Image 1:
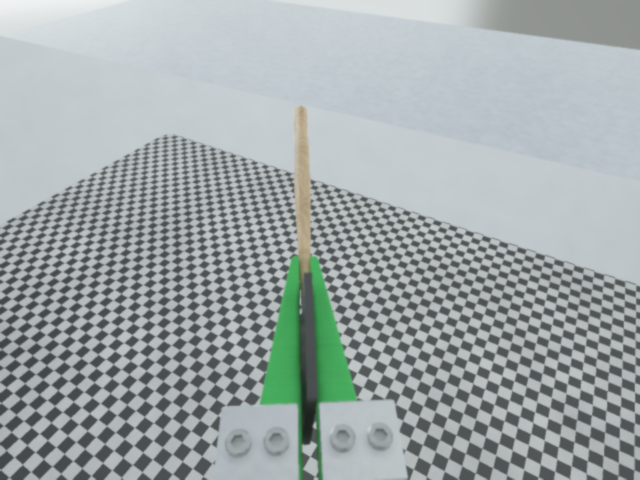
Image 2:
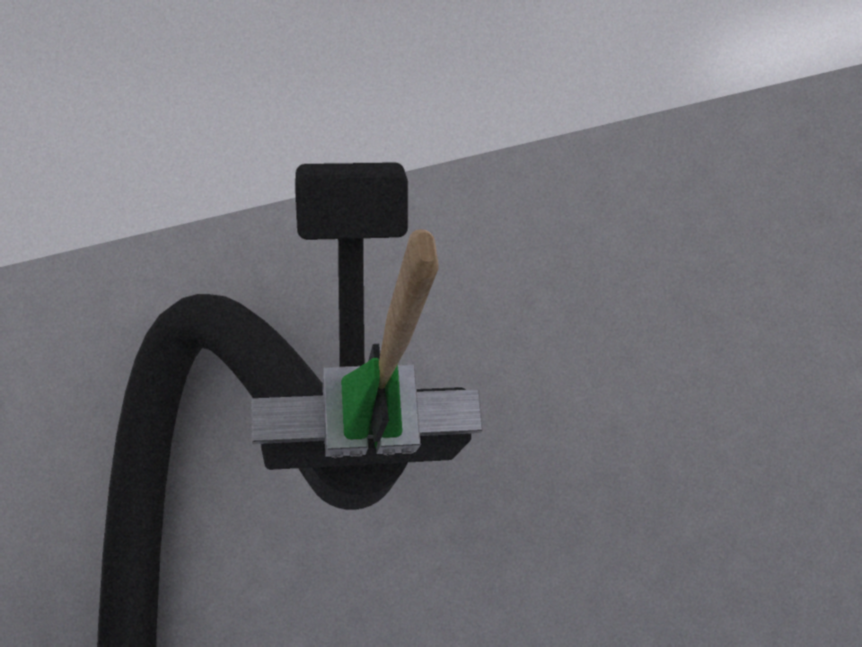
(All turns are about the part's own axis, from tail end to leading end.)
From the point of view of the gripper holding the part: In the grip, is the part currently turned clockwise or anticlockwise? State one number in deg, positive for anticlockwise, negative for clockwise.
-3.6
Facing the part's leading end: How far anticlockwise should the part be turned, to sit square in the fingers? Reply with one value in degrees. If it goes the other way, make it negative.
-3.6
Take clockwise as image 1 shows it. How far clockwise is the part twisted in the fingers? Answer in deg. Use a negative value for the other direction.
3.6
